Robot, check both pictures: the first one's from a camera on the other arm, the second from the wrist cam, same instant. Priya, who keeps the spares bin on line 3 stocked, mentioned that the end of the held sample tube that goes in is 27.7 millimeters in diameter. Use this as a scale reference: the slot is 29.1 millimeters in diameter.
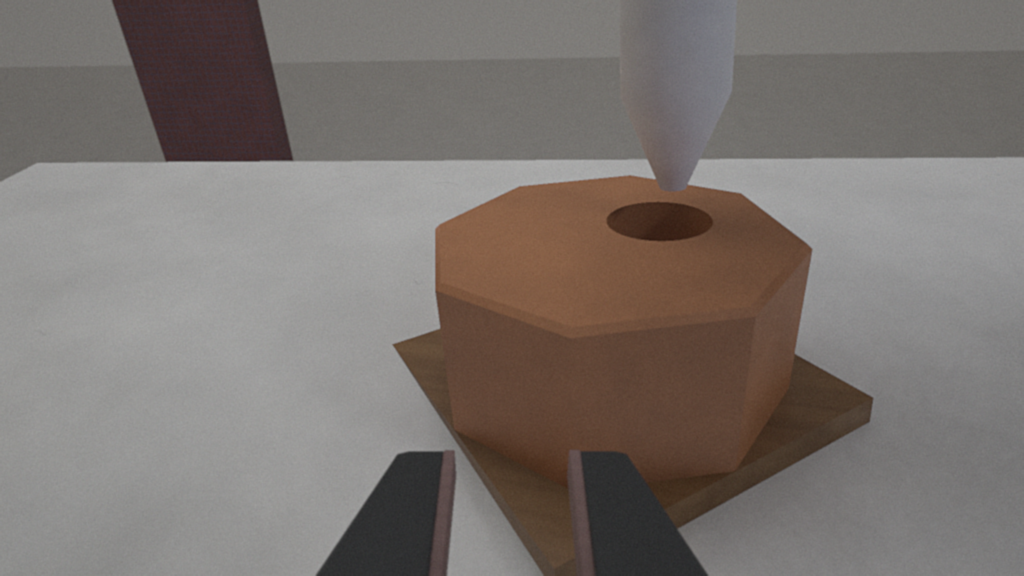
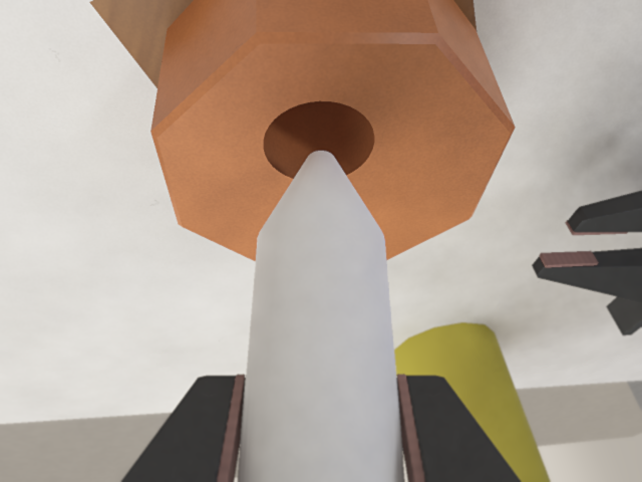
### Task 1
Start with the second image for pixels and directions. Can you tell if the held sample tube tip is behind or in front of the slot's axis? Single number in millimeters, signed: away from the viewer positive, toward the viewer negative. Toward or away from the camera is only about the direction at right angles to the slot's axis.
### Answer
-3.7
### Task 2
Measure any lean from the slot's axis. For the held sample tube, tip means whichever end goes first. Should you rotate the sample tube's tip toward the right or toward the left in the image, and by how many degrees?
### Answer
Toward the left, 4.1°
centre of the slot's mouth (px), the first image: [658, 220]
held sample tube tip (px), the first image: [672, 187]
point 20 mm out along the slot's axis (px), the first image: [662, 149]
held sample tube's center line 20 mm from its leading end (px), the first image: [674, 112]
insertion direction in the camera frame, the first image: [0.07, 0.88, 0.47]
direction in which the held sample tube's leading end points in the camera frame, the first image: [0.08, 0.91, 0.40]
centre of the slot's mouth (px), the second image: [319, 145]
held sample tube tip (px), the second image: [321, 160]
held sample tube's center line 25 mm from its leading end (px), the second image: [321, 245]
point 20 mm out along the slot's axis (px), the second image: [324, 205]
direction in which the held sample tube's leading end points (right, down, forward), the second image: [0.00, -0.83, 0.56]
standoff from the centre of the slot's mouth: 8.9 mm
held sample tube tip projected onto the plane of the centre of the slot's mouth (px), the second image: [318, 134]
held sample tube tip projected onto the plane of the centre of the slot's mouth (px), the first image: [671, 218]
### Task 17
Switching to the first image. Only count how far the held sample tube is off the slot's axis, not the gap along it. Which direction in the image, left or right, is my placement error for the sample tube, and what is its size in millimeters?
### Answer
Right, 3.3 mm
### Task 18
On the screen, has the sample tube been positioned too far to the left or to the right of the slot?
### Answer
It has been positioned too far to the right.
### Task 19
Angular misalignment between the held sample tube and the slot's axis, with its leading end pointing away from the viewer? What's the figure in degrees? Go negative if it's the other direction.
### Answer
-3.7
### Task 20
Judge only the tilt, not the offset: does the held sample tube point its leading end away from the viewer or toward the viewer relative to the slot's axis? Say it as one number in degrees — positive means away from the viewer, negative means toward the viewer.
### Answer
-3.7
